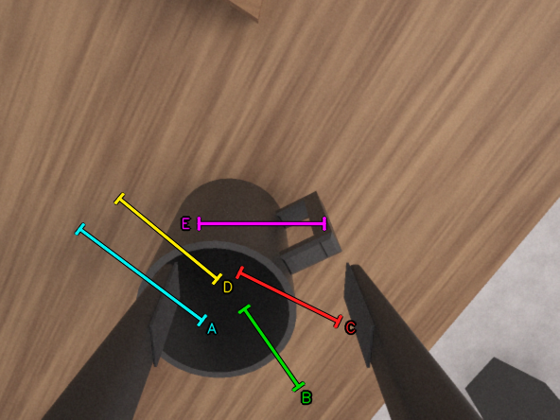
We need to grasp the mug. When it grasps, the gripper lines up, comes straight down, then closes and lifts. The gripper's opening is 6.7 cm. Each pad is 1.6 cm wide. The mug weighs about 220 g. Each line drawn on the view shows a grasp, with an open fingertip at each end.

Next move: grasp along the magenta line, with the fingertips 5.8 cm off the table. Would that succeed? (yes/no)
no
